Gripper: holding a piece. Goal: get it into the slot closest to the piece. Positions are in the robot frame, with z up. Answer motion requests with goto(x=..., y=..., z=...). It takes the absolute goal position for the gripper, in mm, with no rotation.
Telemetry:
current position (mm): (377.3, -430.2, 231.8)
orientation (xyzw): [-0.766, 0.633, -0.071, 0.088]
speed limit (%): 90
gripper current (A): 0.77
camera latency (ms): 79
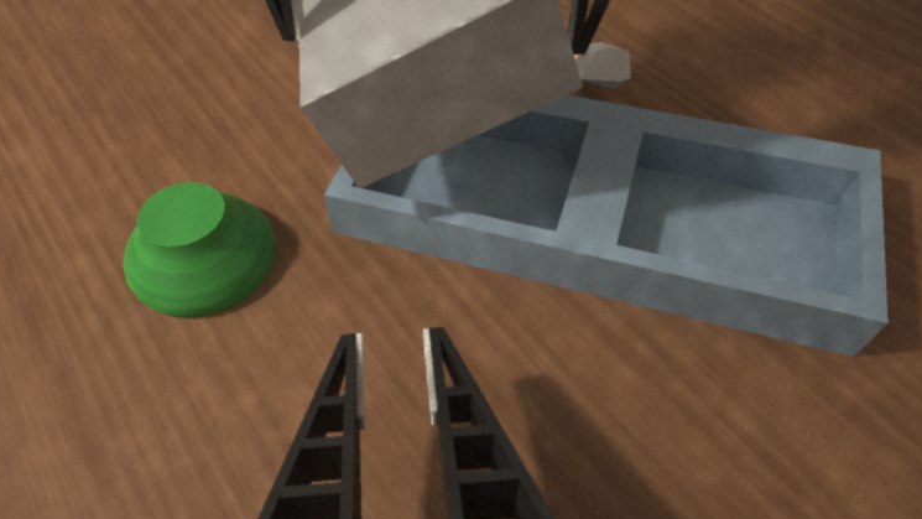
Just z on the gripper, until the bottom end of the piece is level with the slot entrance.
goto(x=377.3, y=-430.2, z=208.6)
